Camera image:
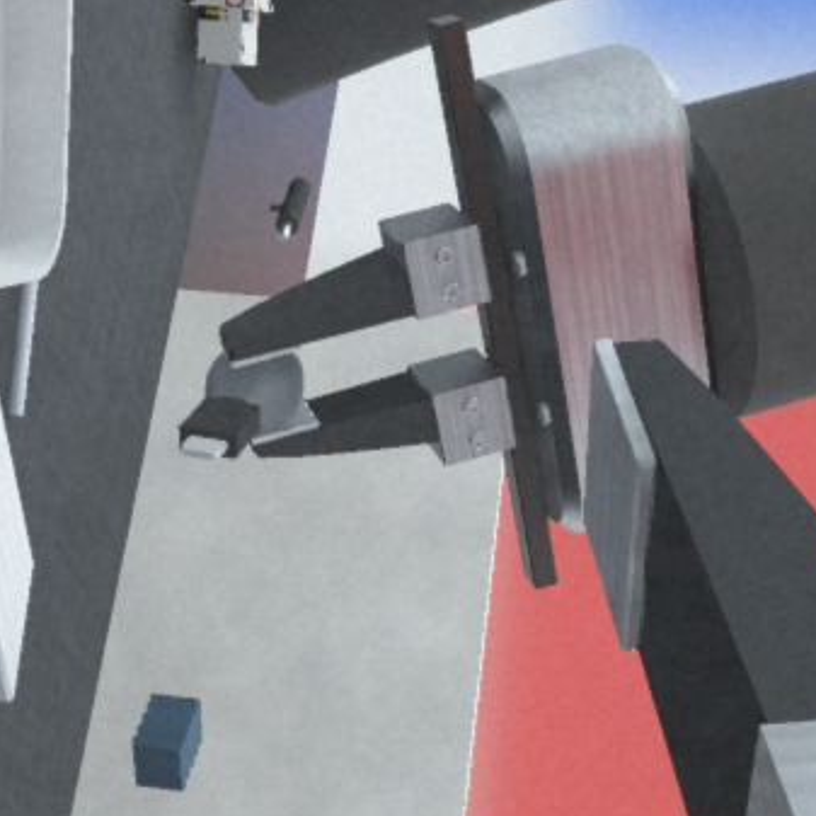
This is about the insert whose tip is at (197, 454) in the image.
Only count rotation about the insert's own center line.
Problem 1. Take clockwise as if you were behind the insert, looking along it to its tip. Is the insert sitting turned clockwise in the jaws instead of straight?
No
